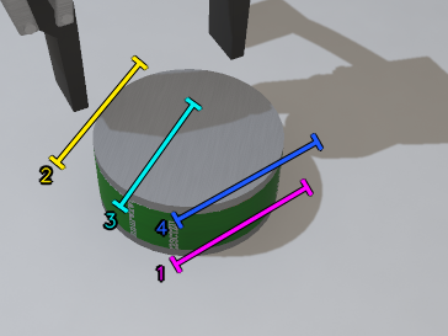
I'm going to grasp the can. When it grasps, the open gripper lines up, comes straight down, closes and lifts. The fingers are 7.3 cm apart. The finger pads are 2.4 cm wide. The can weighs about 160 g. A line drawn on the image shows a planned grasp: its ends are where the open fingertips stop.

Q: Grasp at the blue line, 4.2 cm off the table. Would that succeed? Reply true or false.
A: false
